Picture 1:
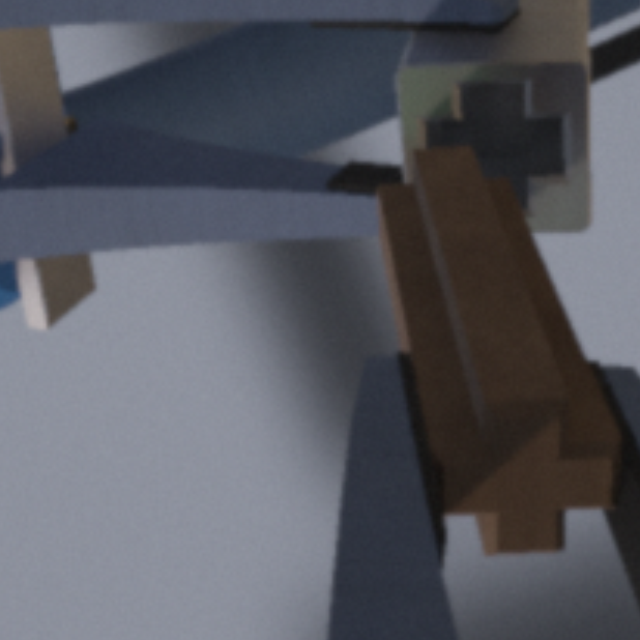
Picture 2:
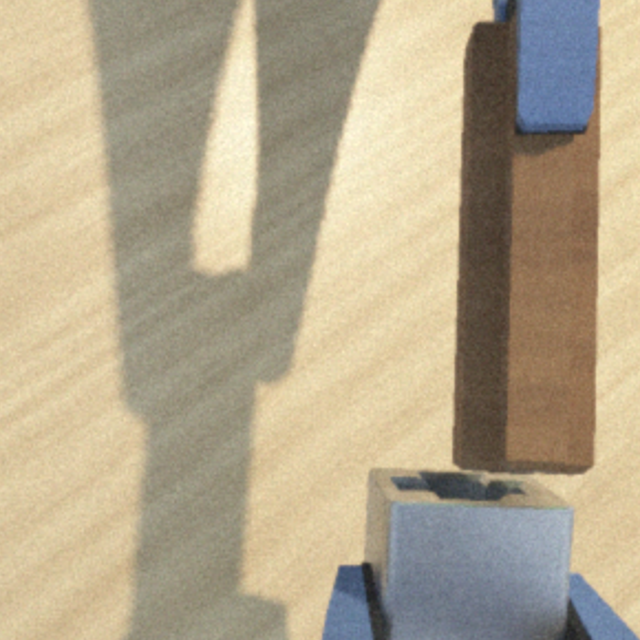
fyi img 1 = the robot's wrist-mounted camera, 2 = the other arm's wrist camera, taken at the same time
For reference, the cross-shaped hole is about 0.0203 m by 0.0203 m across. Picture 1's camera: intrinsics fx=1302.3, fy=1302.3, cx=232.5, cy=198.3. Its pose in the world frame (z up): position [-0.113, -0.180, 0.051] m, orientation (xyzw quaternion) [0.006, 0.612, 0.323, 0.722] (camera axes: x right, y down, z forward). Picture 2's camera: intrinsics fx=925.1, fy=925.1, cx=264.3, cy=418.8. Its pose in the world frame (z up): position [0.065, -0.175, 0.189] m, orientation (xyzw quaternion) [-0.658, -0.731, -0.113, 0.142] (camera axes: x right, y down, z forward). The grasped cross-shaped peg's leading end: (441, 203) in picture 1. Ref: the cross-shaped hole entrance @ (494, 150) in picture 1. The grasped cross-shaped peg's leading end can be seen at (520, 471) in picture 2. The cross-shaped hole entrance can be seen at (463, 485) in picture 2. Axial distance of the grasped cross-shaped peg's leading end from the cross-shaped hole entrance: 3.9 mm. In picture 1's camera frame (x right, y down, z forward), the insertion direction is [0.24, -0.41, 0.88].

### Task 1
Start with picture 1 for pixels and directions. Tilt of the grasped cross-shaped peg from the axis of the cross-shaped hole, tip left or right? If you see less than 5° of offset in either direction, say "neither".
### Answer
Left
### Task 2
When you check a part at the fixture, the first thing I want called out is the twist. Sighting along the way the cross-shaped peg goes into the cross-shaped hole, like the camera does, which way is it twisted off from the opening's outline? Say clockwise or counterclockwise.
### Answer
clockwise
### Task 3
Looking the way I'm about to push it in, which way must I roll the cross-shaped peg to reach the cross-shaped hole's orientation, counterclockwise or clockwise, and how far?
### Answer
Counterclockwise, 3°.
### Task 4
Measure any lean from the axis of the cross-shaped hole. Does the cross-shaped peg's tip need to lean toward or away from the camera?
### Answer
It needs to lean toward the camera.
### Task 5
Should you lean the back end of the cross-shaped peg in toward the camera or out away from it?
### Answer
away
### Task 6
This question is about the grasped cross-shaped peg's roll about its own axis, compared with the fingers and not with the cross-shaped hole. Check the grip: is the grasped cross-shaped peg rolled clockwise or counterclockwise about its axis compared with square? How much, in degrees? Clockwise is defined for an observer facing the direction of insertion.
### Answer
7° counterclockwise
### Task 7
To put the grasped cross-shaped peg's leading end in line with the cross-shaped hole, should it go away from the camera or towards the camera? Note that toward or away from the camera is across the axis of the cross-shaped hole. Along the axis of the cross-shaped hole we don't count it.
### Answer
Towards
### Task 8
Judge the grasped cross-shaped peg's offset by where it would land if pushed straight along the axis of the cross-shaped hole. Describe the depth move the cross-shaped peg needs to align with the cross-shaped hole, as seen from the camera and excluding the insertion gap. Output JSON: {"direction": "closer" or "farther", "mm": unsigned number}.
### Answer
{"direction": "closer", "mm": 8.4}
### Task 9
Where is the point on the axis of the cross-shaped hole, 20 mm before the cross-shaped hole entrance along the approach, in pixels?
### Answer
(485, 207)
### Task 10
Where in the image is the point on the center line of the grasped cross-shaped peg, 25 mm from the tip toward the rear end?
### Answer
(465, 282)
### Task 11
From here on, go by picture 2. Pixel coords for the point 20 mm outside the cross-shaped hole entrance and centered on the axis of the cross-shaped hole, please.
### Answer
(470, 359)
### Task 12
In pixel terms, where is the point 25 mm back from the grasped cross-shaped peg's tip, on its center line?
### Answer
(524, 307)
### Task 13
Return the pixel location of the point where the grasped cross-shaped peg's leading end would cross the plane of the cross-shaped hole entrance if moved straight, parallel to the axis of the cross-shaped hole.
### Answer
(519, 497)
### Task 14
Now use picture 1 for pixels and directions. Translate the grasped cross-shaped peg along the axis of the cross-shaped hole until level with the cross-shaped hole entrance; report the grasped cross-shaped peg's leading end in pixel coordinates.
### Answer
(444, 193)
